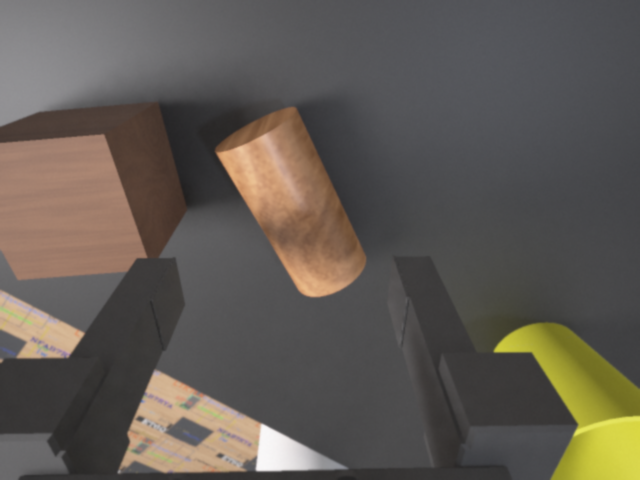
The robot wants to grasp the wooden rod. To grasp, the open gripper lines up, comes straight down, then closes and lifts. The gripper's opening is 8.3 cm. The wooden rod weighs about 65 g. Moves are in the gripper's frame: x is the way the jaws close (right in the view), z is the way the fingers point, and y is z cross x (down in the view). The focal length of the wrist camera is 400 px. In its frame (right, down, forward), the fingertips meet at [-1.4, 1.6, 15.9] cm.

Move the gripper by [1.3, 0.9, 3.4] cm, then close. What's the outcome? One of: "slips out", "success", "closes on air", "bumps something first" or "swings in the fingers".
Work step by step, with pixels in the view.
Open fingertips: [229, 254] and [401, 253]
Their height above the table: 3.6 cm
Way in: clear.
The fingers overlap it by 0.5 cm from their tips.
They meet a corner or a slope.
That's too steep for friction to hold.
Answer: slips out

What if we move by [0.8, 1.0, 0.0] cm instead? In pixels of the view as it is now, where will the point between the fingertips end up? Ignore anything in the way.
[305, 300]

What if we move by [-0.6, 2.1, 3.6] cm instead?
[279, 272]
